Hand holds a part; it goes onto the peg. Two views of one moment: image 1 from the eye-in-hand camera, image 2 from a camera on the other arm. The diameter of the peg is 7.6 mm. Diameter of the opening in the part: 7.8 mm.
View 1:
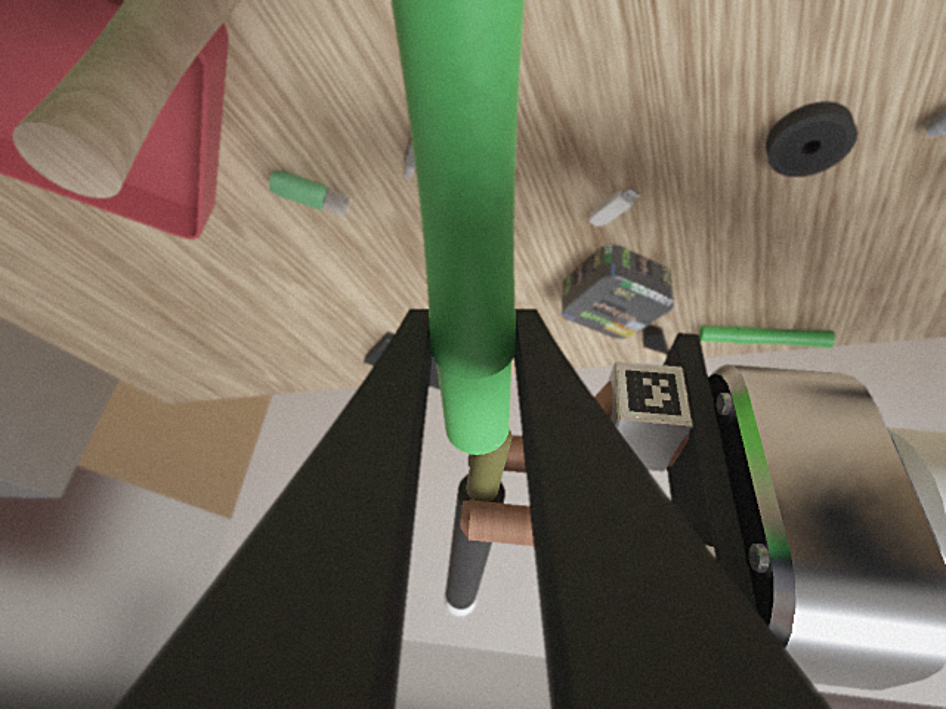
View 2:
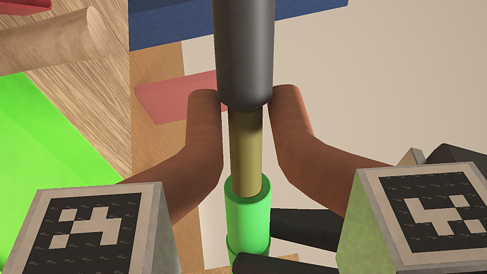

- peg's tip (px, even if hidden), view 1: x=494, y=430
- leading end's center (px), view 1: x=477, y=426
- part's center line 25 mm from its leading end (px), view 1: x=473, y=344
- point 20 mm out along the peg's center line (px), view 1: x=506, y=369
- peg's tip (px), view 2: x=246, y=191
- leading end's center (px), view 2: x=247, y=185
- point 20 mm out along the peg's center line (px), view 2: x=247, y=242
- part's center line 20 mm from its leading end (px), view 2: x=248, y=229
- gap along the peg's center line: 1.4 mm
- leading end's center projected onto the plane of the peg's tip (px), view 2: x=247, y=181
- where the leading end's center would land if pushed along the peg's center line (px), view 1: x=476, y=430

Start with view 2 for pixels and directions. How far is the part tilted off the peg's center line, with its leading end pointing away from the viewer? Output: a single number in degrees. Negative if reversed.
-6

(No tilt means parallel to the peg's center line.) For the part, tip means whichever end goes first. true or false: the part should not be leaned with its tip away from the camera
false

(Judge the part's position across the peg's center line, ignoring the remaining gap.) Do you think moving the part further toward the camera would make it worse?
No

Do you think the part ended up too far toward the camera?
No
